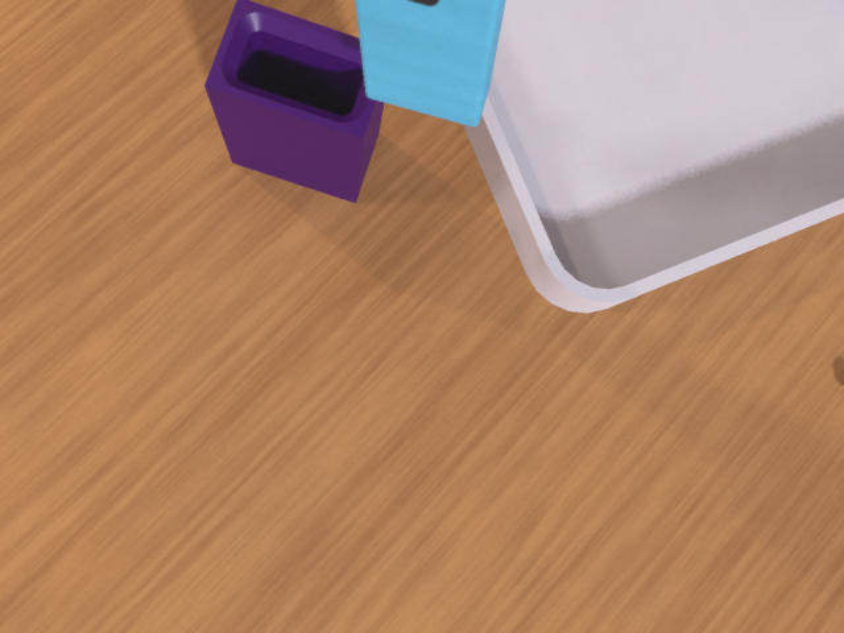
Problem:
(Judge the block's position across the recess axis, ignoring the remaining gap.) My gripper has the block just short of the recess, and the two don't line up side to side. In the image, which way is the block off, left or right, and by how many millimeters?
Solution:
Right, 20 mm

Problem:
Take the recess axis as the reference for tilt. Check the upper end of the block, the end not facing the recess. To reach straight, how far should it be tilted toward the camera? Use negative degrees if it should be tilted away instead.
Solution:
4°

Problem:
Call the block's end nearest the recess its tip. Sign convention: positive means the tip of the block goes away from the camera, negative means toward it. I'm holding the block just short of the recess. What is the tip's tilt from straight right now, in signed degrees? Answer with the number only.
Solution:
-4

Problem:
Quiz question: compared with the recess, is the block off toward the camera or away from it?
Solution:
Toward it

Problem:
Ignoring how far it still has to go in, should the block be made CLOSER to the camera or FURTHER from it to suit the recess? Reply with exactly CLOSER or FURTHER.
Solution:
FURTHER

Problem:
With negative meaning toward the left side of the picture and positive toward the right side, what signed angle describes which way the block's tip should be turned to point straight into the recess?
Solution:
-6°
